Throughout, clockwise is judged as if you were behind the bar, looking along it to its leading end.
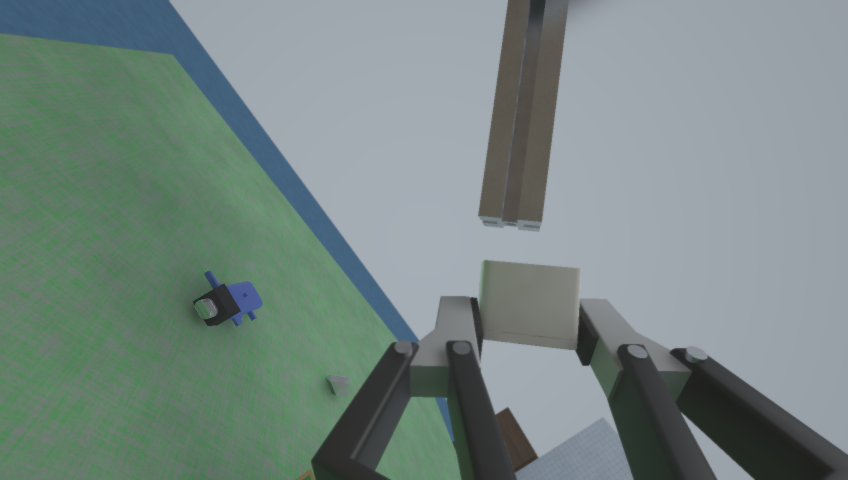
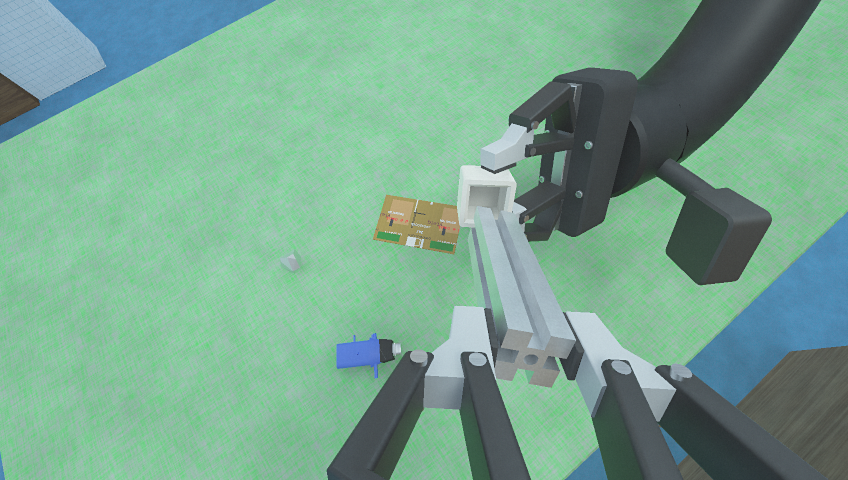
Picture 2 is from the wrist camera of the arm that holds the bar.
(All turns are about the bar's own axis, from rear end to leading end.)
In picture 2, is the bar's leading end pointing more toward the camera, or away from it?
away
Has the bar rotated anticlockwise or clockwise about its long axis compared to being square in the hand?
clockwise
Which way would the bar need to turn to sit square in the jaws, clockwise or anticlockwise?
anticlockwise
